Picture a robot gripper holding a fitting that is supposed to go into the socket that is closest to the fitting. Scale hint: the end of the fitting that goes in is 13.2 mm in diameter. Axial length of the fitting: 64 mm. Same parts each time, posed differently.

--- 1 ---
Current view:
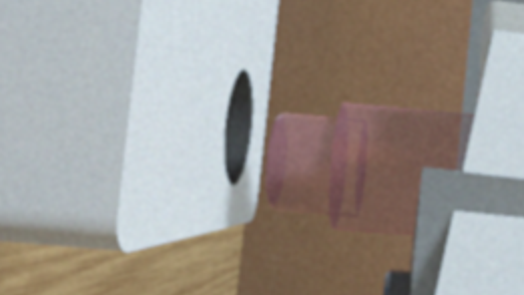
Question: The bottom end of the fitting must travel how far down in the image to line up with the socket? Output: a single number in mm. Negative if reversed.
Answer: -4
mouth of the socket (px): x=239, y=127

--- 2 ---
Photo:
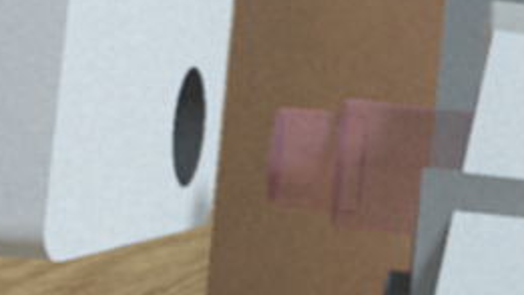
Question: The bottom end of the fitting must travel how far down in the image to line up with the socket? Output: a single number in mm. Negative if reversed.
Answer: -3
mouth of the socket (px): x=190, y=127

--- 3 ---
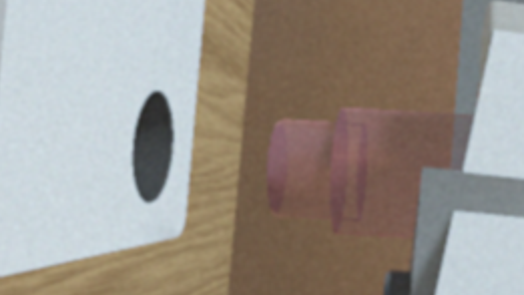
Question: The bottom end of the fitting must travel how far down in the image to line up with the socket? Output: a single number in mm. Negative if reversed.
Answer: -2
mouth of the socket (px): x=154, y=146

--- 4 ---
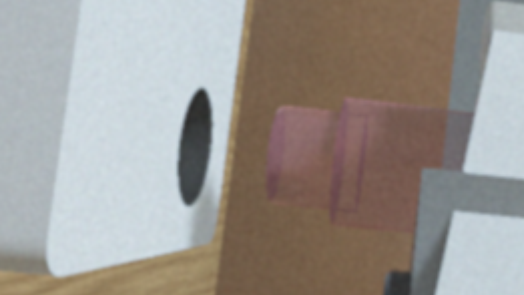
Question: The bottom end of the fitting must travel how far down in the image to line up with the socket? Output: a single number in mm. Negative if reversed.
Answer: 0
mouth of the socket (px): x=196, y=146

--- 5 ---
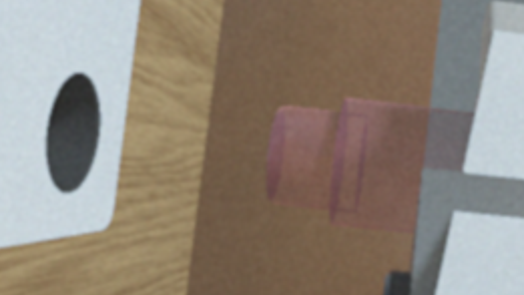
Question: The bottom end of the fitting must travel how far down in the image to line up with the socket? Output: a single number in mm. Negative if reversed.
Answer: 0
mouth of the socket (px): x=75, y=132

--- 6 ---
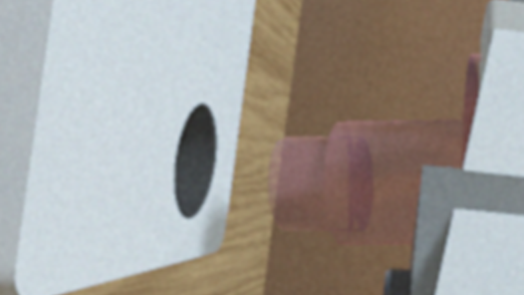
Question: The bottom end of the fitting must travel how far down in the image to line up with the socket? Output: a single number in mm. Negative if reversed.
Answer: -2
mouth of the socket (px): x=197, y=161

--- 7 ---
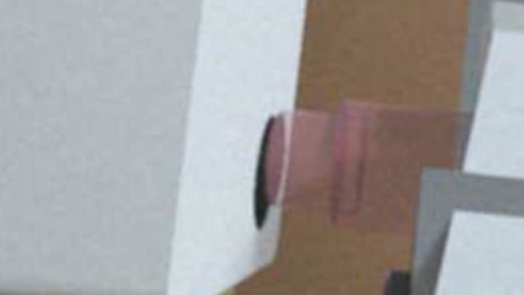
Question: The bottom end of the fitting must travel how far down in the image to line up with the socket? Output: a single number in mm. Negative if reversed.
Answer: 2
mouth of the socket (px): x=266, y=172
